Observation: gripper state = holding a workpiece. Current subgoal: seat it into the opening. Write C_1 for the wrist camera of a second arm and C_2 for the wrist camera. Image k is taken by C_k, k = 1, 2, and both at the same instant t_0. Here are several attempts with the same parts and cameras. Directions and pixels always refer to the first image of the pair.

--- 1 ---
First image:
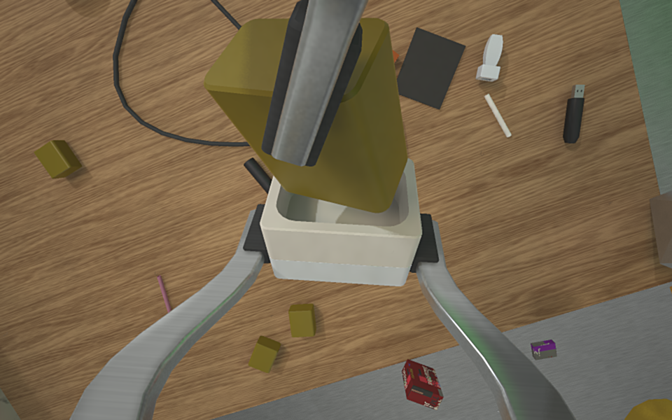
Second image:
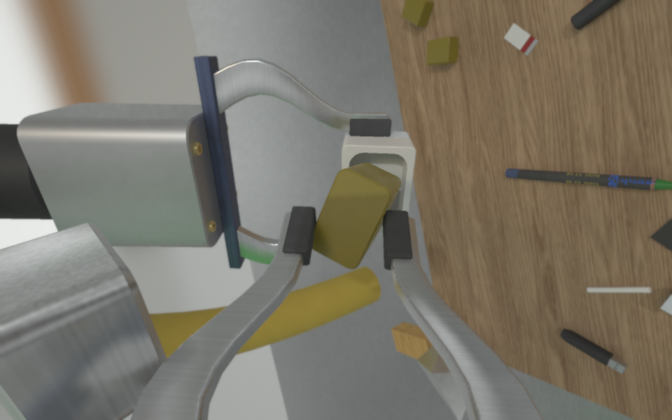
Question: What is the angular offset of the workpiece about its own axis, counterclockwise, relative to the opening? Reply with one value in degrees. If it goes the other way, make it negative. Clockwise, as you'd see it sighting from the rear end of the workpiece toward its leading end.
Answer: -20
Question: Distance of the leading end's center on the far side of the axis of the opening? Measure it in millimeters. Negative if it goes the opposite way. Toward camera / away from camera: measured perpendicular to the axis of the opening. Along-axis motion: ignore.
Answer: -3
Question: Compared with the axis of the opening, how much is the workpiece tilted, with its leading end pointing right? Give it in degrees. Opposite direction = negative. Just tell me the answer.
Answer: 15
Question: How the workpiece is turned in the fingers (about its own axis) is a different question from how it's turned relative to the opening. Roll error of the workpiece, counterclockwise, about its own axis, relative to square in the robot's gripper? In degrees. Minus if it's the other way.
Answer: -22
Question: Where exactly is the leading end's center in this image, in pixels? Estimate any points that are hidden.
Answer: (343, 172)

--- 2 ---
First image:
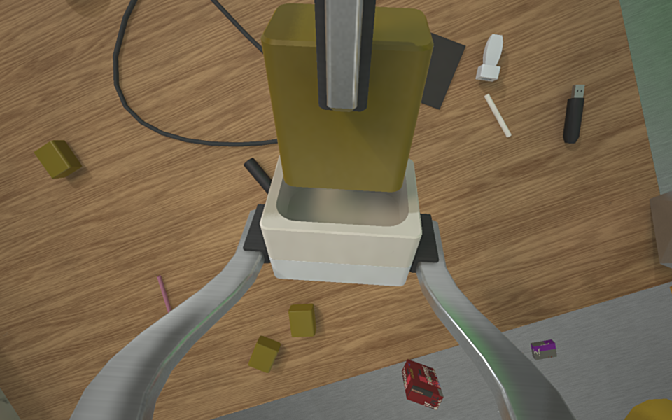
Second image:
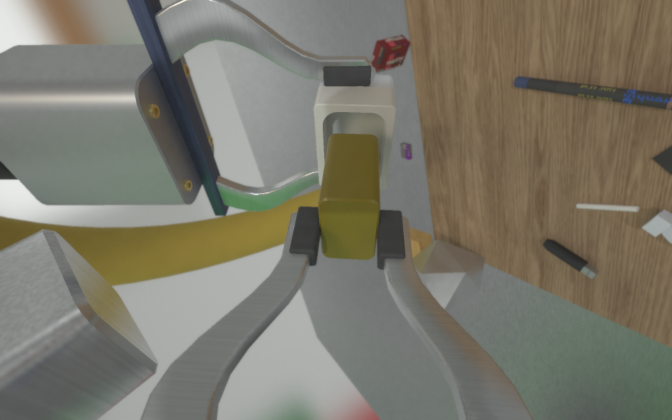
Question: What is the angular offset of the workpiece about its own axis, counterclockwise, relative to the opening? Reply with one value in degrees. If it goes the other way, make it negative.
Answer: 0
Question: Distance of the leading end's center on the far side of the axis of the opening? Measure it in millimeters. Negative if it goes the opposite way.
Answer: 0
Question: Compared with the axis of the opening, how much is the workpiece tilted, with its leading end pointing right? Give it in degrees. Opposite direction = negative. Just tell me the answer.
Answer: 0
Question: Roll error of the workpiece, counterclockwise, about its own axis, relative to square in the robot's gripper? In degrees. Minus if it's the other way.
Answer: 0
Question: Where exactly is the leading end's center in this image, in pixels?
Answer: (344, 165)
